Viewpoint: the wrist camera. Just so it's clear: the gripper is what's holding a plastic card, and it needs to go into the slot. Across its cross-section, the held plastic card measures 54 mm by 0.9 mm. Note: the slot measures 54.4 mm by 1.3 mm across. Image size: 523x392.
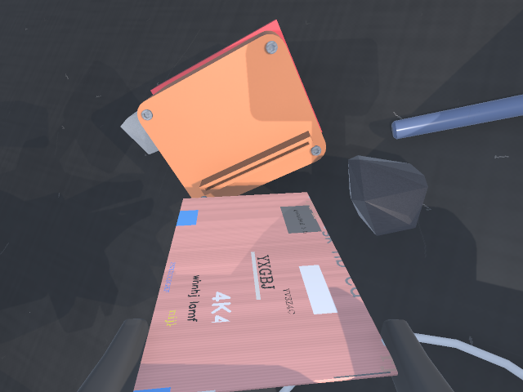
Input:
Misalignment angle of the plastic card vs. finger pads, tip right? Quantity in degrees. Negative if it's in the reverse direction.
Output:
-6

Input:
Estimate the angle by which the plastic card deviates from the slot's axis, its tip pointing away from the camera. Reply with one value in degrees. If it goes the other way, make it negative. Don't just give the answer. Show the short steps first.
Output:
Tip at (246, 196)
50 mm back along its center line: (255, 270)
If it were straight, that would be at (238, 276)
The difference has a component of 6.3 px closer to the camera
At about 2.5 px/mm, that's 6.3 / 2.5 = 2.5 mm
Its tail end leans asin(2.5 / 50) = 3° that way, so its tip points farther from the camera
So: 3

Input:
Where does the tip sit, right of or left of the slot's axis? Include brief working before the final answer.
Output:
Tip at (246, 196), slot at (254, 167)
Gap along the axis ≈ 16.6 mm
Pushed straight in, it lands at (247, 179)
Its miss has a component of 6.6 px left
Scale that way ≈ 2.1 px/mm
Offset = 6.6 / 2.1 = 3.1 mm
So: left

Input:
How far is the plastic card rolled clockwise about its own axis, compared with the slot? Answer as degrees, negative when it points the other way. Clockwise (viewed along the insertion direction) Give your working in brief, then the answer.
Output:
Across its tip, its midline runs from (186, 199) to (303, 193)
Matched to the slot, that would run from (195, 220) to (299, 169)
So it's rolled about 26° clockwise
So: 26

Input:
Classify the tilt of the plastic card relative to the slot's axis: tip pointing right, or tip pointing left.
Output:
left

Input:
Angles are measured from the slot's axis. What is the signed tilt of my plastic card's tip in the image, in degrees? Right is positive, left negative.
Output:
-5°

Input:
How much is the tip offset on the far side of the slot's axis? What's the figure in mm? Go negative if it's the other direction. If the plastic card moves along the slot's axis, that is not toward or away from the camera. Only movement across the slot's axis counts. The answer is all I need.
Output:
6.4
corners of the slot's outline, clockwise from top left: (206, 188), (305, 142), (307, 145), (207, 190)
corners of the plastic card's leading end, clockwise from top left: (186, 198), (303, 192), (303, 194), (186, 200)
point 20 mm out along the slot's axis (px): (253, 187)
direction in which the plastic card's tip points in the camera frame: [-0.09, -0.46, 0.88]
